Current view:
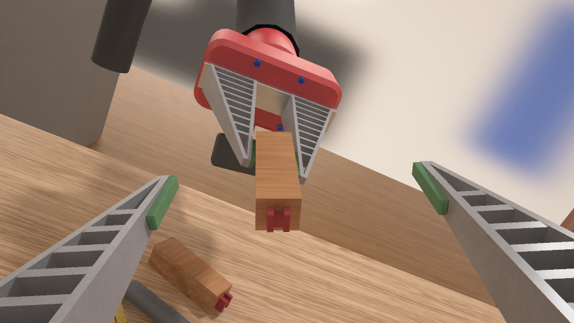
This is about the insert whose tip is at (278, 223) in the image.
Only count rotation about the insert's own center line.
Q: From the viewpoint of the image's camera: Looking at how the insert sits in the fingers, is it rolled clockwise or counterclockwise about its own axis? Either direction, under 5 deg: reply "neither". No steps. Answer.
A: counterclockwise
